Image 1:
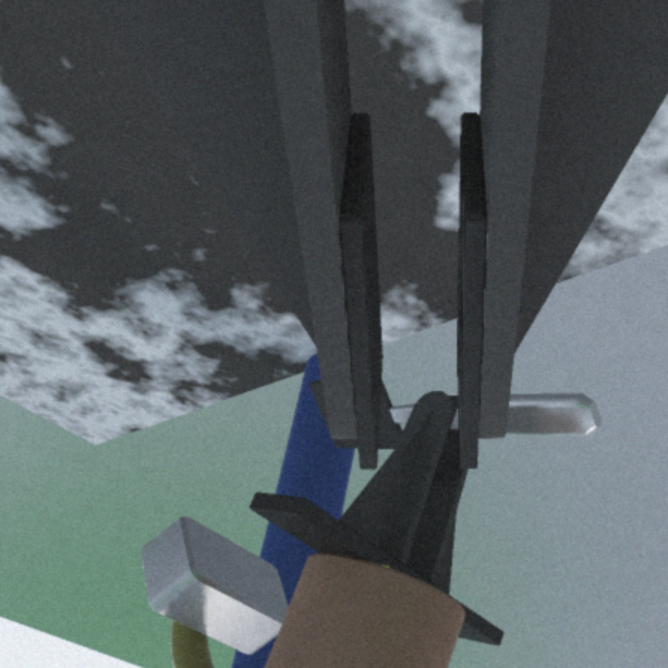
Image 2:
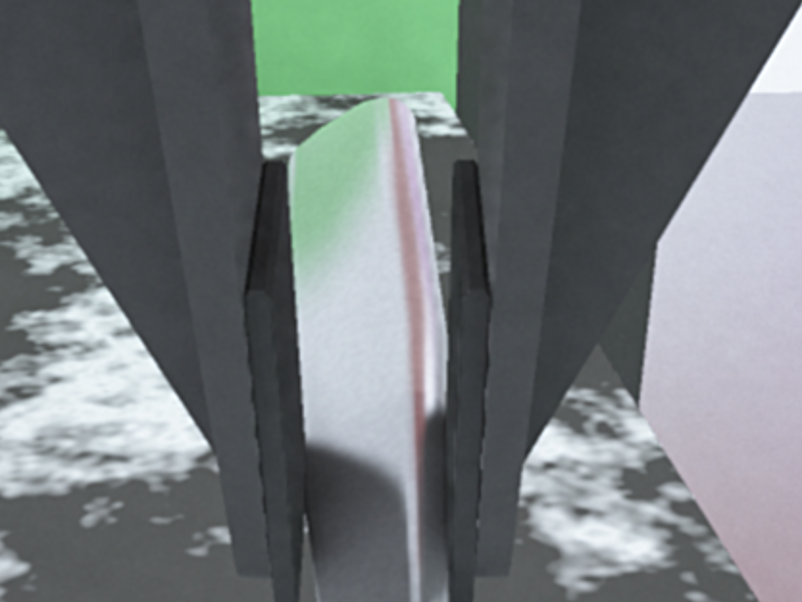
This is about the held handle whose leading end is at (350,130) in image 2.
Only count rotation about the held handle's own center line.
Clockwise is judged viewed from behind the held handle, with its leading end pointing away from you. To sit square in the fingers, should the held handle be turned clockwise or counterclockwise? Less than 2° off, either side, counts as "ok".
Clockwise

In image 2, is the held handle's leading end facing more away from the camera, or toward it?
Away
